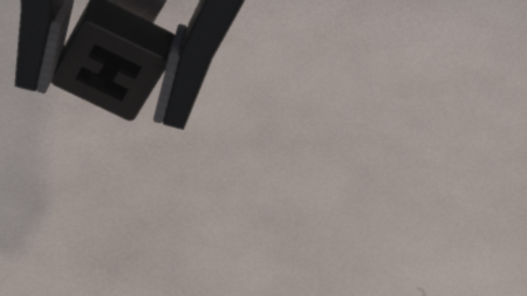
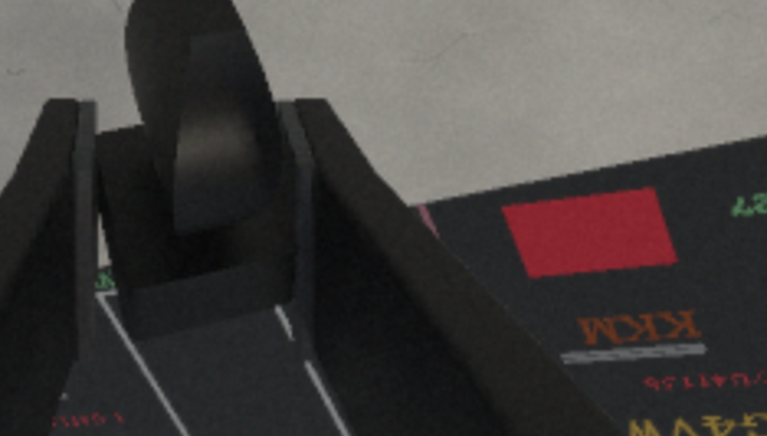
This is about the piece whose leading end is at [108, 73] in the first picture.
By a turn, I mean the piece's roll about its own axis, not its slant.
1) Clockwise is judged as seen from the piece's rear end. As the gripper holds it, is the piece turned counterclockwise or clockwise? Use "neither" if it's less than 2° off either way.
Counterclockwise
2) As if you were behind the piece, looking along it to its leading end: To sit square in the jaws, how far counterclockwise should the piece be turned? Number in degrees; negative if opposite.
-14
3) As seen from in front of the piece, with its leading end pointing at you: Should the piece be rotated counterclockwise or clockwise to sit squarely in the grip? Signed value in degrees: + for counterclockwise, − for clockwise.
14
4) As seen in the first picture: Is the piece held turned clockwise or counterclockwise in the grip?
Clockwise
